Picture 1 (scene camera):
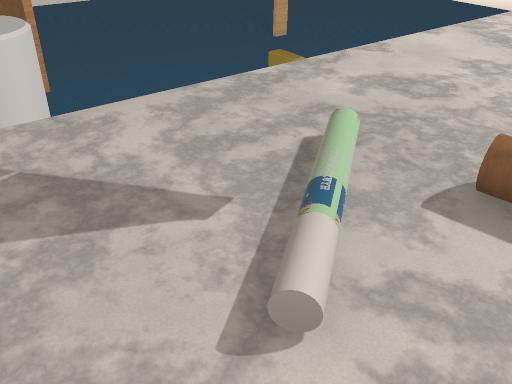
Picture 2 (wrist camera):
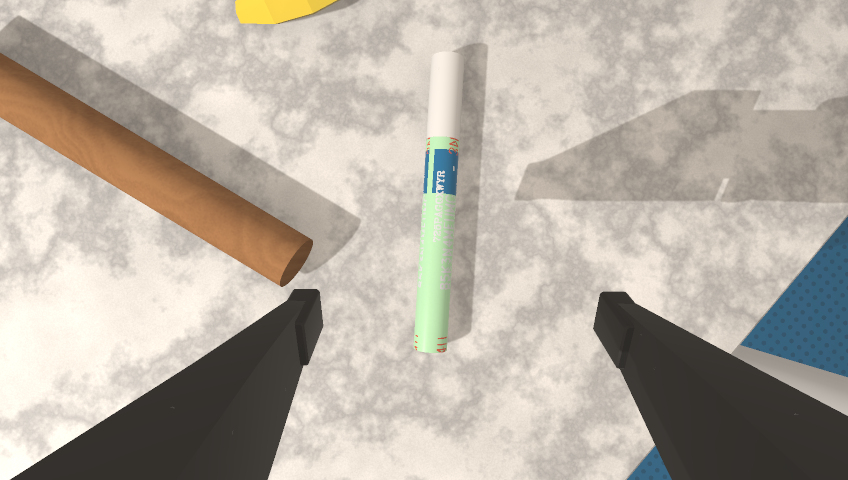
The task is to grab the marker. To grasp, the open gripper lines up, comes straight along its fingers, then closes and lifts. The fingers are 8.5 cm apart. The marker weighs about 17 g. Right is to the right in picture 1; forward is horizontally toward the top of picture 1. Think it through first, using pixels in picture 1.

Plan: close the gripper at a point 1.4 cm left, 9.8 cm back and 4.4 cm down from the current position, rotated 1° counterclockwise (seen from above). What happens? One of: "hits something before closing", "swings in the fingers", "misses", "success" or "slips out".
Open fingertips: (176, 194) and (487, 231)
Their height above the table: 3.5 cm
Way in: clear.
Between the pads: nothing. They close 1.8 cm short of it.
Answer: misses
